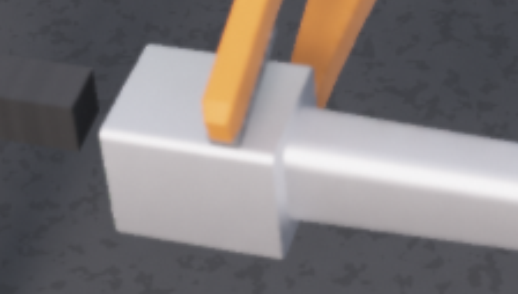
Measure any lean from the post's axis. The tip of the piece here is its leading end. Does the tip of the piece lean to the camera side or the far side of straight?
It leans to the far side, by 2°.
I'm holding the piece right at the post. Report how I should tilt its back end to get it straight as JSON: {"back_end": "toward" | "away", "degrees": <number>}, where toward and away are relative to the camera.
{"back_end": "away", "degrees": 2}
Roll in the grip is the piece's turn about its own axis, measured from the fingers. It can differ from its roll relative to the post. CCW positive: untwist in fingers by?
+19°
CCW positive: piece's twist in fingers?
-19°
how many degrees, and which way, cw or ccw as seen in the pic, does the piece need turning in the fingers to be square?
19° ccw
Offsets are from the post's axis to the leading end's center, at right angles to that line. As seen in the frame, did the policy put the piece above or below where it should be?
Below
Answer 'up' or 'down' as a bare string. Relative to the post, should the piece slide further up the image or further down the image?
up
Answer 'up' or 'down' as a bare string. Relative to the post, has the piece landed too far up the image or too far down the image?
down
